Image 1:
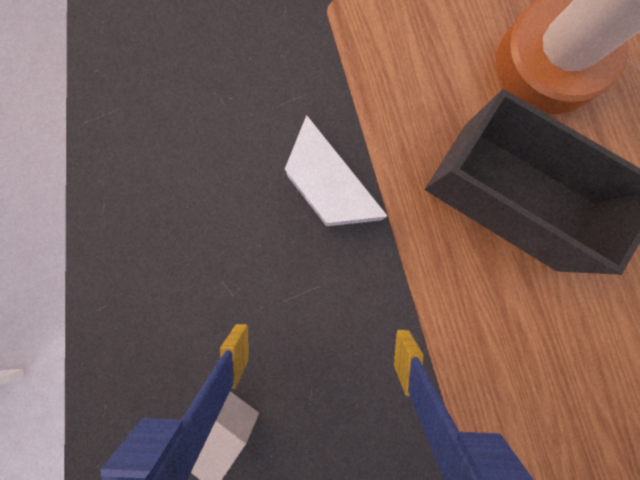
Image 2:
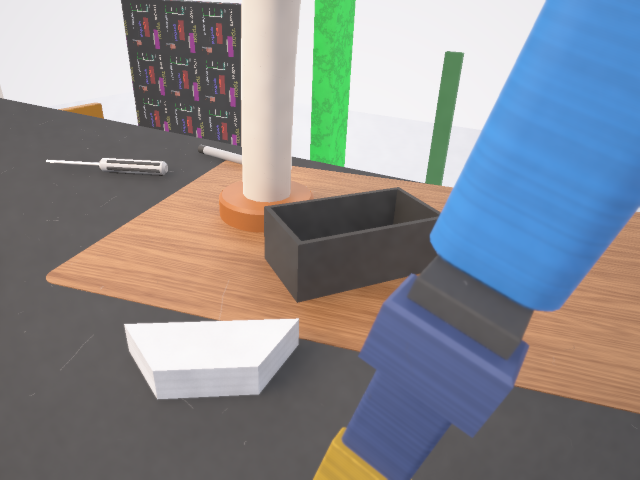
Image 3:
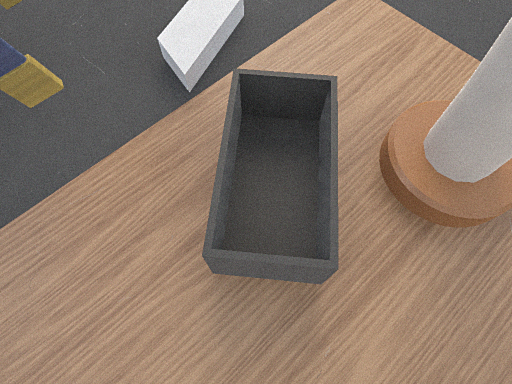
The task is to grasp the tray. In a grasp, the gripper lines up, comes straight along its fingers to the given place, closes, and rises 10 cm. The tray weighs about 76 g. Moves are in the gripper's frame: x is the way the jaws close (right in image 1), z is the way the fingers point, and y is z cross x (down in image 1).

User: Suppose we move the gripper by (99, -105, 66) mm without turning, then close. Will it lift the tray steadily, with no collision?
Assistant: Yes.
